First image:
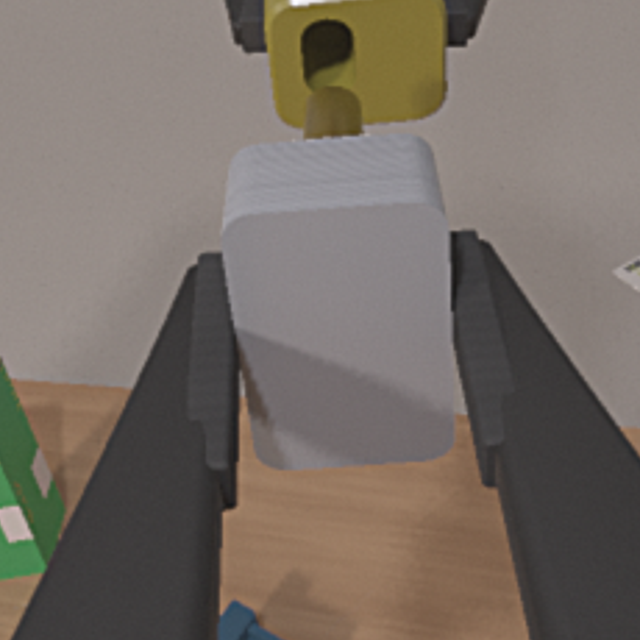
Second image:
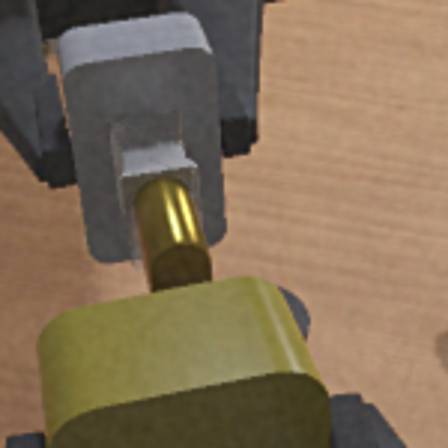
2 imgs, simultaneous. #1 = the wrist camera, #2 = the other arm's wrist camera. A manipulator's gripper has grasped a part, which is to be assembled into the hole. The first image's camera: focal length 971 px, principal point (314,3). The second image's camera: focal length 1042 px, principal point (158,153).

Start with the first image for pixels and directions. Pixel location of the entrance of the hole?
(328,58)

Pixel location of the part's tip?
(334,126)

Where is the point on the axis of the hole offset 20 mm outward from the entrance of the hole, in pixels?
(334,115)

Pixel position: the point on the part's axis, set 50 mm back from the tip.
(343,318)

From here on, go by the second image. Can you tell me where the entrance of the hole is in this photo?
(205,356)

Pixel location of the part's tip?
(182,286)

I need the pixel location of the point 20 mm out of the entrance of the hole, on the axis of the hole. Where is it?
(181,280)

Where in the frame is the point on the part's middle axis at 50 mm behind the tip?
(142,136)

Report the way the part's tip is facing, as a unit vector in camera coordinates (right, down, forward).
[0.15, 0.53, -0.84]

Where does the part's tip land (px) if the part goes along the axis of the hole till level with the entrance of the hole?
(208,365)

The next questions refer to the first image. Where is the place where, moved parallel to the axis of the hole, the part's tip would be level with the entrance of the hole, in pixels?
(328,65)

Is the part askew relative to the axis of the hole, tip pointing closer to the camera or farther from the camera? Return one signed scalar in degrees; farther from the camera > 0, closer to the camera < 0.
3.5

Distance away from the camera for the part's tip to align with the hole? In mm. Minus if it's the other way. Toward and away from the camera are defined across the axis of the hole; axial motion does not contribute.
-1.9

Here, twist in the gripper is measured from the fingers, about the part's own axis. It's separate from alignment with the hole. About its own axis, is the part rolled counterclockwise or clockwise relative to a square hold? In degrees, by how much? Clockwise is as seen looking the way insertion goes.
Counterclockwise, 0.3°

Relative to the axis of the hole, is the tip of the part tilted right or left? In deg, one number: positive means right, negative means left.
1.5

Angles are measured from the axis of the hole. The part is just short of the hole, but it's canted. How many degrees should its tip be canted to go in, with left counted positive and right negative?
+1.5°
